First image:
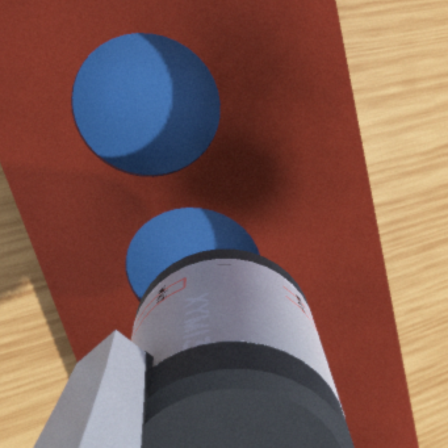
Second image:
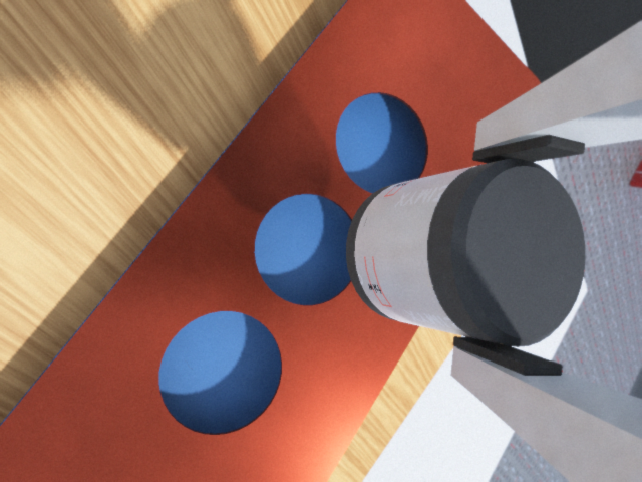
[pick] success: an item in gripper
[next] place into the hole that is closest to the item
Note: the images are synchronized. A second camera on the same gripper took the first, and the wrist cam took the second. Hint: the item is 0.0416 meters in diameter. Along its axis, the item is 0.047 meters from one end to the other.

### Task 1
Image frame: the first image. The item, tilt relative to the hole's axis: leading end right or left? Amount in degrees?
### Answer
Left, 3.8 degrees

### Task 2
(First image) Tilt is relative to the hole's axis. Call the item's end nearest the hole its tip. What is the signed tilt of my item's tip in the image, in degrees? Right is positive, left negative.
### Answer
-3.8°

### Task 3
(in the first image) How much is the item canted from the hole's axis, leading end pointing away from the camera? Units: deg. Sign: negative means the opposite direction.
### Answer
5.1

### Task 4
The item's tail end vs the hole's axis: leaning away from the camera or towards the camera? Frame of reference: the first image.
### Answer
Towards

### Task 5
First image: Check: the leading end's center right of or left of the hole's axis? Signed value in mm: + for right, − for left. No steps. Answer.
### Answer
10

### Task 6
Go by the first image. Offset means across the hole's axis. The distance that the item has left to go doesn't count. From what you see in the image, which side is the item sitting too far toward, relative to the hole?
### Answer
The right

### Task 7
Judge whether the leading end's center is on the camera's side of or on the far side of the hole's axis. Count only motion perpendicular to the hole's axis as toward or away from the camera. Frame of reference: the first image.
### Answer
Camera's side

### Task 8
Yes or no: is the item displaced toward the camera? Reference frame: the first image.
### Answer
Yes
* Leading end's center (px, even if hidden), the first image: (223, 325)
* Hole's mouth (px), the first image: (193, 269)
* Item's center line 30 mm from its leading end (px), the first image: (228, 415)
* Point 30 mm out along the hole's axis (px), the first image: (183, 332)
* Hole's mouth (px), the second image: (309, 249)
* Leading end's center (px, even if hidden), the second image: (401, 251)
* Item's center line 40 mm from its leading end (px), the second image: (506, 251)
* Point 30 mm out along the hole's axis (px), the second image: (340, 248)
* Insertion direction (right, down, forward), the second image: [-0.35, 0.05, 0.93]
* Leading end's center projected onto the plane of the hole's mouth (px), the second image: (347, 252)
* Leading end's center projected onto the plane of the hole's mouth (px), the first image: (228, 238)

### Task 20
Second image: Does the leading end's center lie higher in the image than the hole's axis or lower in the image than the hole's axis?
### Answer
Lower
